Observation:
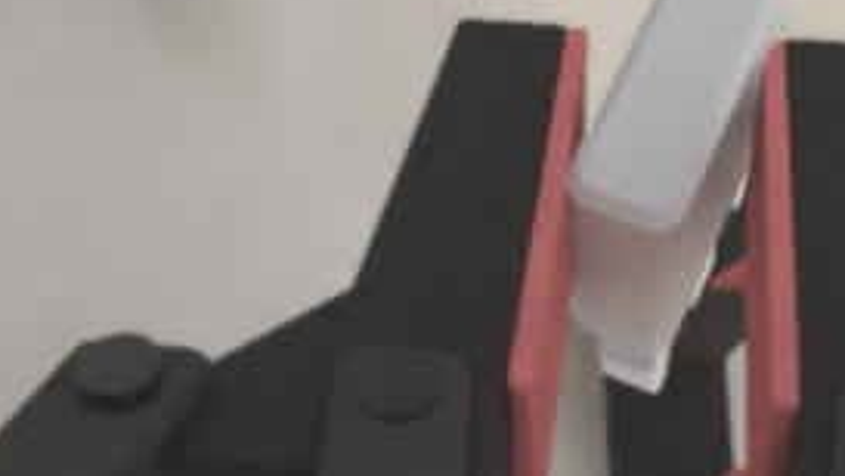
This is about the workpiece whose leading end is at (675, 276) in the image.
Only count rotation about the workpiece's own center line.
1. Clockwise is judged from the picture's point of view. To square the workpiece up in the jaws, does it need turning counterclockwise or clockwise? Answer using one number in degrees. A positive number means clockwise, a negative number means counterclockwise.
-19.0
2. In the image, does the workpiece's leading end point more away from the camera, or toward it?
Away
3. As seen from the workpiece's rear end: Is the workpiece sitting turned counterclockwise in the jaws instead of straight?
No
